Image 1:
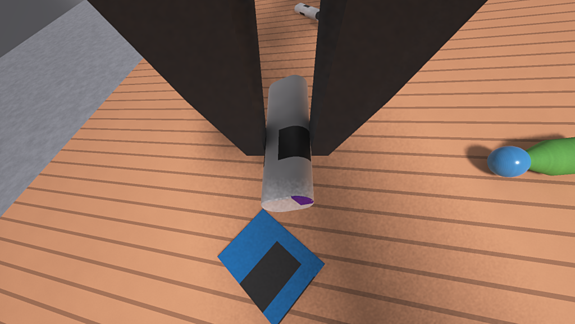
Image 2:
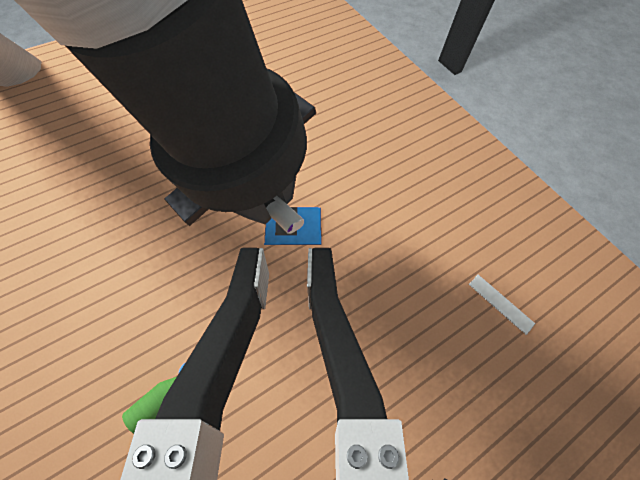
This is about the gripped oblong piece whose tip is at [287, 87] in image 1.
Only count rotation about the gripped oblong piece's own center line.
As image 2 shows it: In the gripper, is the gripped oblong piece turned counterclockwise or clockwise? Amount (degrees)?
Clockwise, 27 degrees
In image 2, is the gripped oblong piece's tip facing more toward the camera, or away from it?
Toward
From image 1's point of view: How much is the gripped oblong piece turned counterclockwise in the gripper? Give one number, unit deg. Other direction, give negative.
27
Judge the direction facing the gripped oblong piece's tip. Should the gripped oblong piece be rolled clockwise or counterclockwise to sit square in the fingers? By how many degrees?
Counterclockwise, 27 degrees
